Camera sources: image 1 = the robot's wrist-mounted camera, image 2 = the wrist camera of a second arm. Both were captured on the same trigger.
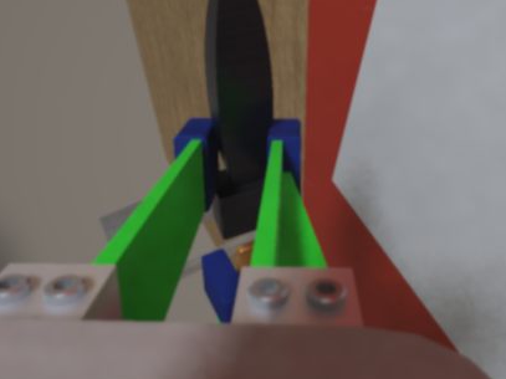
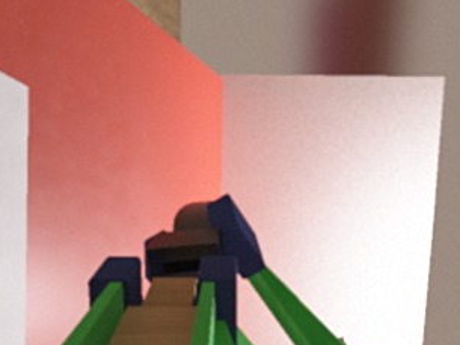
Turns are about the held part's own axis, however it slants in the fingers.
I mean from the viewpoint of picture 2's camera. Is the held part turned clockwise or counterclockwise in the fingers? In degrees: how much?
clockwise, 24.8°
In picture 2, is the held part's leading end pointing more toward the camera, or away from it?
toward
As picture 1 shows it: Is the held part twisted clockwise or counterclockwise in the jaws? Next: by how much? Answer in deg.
counterclockwise, 24.8°
